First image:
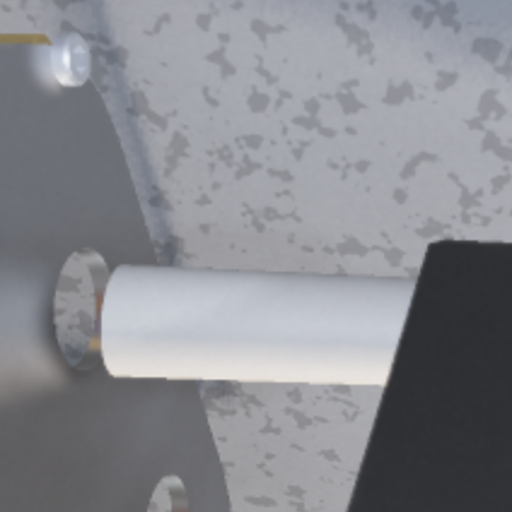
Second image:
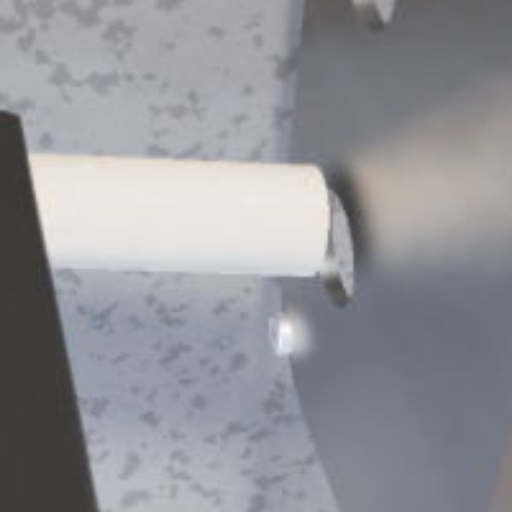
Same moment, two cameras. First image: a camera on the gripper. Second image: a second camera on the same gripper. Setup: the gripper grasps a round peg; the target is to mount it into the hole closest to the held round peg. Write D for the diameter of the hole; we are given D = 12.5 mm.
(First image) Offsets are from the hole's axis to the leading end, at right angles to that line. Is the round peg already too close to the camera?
No
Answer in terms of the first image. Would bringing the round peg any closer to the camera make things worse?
No
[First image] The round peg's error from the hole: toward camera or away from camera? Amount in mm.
Away from camera, 2.9 mm.
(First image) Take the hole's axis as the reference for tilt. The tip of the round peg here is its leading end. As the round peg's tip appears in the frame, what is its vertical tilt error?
Tip tilted up
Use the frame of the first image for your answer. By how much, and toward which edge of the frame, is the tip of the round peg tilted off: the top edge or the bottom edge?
2° toward the top edge
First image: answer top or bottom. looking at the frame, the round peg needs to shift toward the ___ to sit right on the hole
top
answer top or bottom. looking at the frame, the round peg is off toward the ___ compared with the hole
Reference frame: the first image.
bottom
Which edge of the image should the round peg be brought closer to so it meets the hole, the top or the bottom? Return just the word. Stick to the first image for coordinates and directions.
top
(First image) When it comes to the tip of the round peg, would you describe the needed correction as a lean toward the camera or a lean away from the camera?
Away
